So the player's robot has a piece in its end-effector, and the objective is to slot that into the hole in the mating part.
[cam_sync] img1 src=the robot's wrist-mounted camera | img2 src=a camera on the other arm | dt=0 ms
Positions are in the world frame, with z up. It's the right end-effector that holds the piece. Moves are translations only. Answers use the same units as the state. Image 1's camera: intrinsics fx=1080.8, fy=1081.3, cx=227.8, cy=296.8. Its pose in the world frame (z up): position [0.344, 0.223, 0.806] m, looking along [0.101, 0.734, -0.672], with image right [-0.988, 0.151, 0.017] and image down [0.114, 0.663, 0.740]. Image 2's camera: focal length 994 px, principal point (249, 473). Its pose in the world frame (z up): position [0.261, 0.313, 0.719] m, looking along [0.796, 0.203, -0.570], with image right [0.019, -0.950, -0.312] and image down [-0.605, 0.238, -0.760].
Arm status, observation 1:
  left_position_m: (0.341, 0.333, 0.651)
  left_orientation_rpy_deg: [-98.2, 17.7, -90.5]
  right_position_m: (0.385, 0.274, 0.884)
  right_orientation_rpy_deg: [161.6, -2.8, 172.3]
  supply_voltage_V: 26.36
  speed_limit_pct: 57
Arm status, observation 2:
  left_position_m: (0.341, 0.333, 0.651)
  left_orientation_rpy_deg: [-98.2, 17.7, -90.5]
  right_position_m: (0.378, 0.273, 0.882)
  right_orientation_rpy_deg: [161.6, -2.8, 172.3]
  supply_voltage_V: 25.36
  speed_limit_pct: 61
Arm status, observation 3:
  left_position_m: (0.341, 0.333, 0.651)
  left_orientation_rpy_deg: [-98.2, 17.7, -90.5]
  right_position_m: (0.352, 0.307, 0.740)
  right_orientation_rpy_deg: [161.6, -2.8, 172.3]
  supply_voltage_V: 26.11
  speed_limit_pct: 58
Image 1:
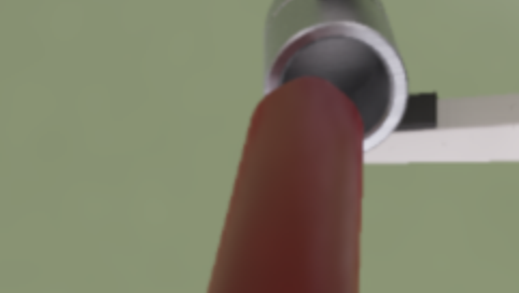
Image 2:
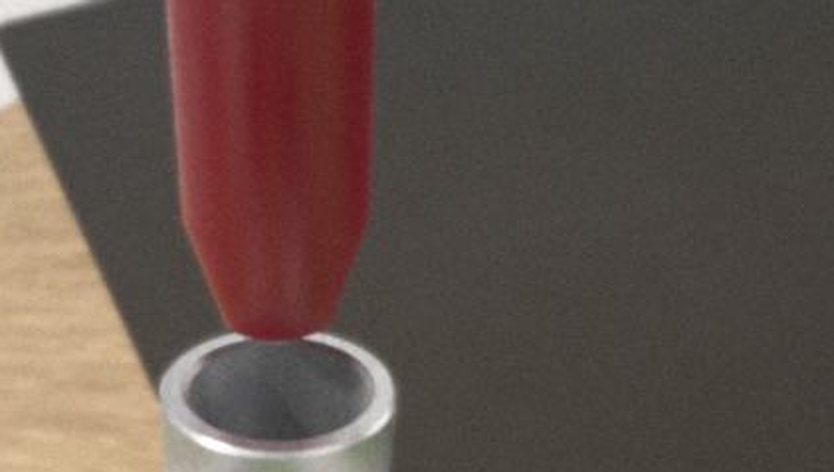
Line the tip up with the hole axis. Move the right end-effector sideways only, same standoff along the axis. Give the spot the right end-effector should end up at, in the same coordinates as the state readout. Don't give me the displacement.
(0.348, 0.307, 0.740)
